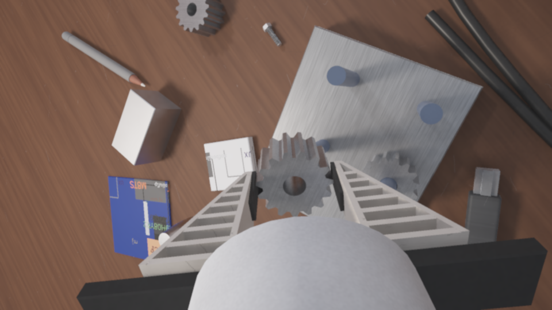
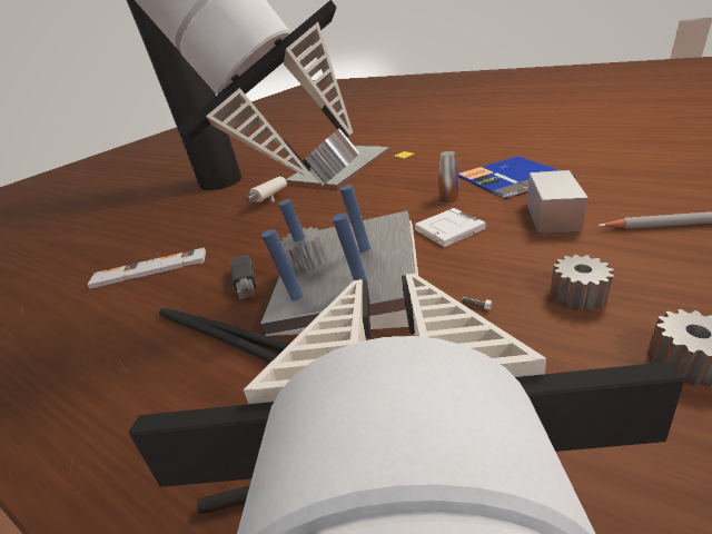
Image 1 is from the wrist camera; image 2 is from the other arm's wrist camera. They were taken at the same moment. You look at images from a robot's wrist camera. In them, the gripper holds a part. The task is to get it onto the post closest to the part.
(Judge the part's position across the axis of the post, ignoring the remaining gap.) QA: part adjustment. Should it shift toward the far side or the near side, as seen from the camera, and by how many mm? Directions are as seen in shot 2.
Far side, 1.5 mm

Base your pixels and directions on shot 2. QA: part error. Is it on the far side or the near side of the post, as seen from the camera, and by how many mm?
Near side, 1.5 mm

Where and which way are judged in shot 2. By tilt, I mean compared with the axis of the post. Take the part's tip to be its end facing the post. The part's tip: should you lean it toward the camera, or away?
away

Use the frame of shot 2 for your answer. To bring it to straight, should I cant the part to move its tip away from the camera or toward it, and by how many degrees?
Tip away from the camera, 13.4°

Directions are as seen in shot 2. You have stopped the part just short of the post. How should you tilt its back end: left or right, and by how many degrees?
Right, 22.9°

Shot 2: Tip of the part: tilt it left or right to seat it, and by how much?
Left by 22.9°

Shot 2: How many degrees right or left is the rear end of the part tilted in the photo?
22.9° left.
